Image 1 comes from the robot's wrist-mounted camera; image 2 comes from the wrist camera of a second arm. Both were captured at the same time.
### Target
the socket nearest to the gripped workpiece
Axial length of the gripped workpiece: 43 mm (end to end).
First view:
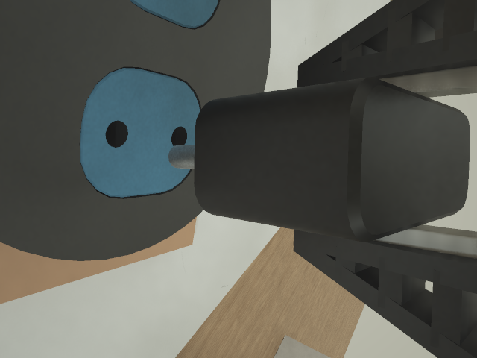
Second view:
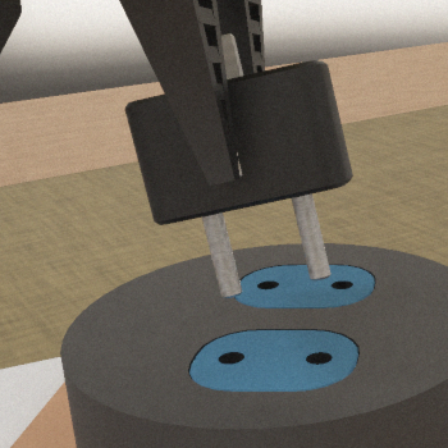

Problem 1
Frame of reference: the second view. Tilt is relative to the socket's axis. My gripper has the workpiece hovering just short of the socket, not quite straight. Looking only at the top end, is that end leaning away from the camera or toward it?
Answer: Away from the camera.
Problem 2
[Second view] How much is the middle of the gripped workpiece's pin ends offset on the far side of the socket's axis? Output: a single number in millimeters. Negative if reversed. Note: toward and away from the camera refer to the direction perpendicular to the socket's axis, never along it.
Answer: -2.0
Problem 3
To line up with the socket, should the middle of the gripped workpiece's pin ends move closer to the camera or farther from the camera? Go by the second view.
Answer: Farther
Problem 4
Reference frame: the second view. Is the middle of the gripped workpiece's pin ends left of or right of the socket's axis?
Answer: Right
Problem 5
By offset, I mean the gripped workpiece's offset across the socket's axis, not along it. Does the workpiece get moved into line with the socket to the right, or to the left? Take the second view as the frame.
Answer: left
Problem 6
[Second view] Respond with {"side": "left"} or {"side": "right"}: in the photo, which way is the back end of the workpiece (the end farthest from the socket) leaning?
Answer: {"side": "left"}
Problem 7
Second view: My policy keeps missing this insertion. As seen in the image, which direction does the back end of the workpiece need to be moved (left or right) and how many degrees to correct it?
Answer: Right, 8.7 degrees
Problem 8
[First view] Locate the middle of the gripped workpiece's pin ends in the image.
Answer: (213, 157)
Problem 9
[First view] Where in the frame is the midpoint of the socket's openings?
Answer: (151, 136)
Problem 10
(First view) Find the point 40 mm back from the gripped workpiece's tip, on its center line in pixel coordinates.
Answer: (409, 161)
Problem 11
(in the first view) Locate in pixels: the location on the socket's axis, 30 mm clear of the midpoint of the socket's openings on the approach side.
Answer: (262, 162)
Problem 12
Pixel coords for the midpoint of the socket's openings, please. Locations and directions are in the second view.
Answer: (275, 358)
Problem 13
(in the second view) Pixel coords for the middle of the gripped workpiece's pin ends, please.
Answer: (276, 287)
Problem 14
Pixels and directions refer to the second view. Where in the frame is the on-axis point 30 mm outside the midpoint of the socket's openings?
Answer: (263, 225)
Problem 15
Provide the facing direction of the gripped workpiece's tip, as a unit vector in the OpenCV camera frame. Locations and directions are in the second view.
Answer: [0.21, 0.97, 0.15]
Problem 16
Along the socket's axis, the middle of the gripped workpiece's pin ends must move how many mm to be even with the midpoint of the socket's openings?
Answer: 17.1 mm
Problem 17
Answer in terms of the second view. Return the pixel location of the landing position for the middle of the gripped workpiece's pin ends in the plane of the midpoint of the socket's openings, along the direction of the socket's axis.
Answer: (282, 361)
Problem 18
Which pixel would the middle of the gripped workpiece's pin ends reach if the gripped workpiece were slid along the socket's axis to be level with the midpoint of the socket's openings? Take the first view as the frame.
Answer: (156, 143)
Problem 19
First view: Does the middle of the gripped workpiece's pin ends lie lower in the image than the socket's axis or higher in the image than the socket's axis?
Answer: Lower
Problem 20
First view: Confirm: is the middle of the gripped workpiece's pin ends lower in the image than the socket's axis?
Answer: Yes
